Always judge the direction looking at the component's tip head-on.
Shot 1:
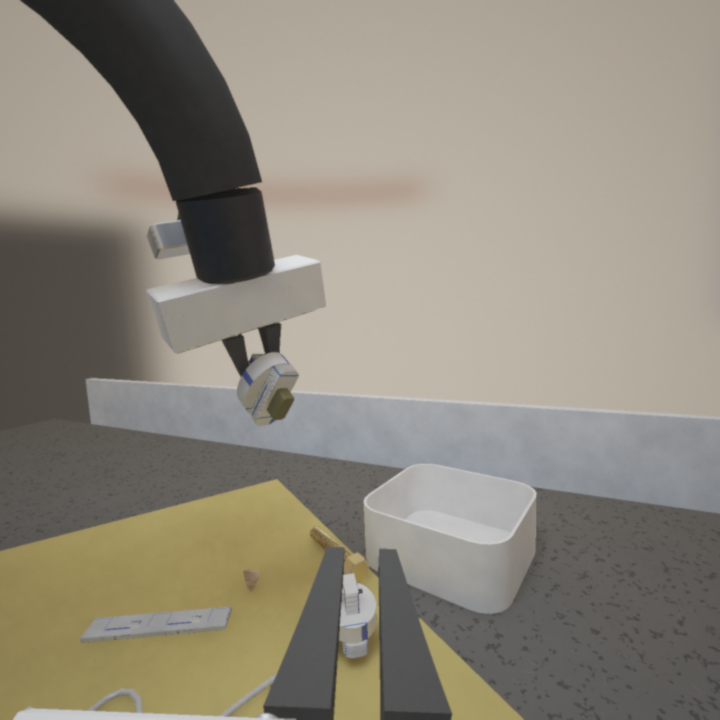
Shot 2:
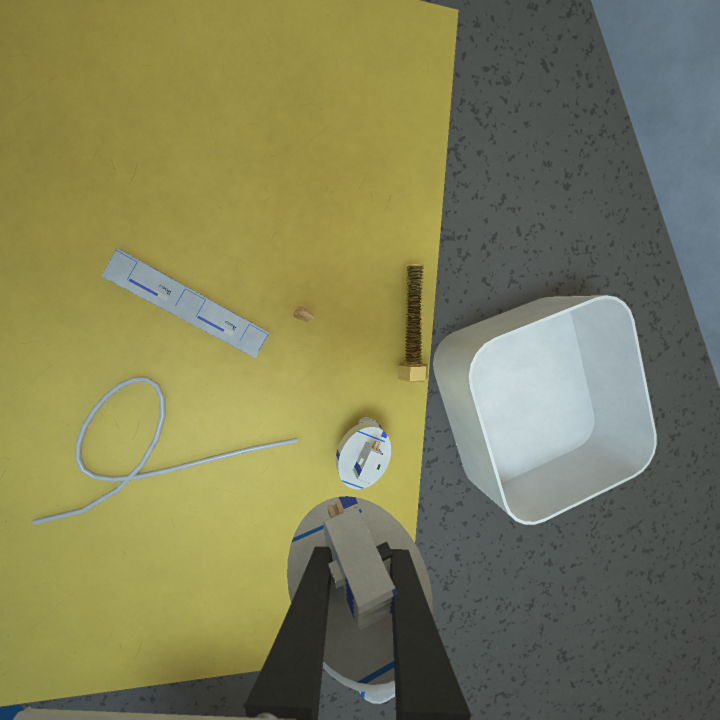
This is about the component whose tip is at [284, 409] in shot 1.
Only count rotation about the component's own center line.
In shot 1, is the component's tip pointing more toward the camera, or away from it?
toward
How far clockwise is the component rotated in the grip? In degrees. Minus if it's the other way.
26
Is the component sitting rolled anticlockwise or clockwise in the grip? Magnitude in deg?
clockwise, 26°
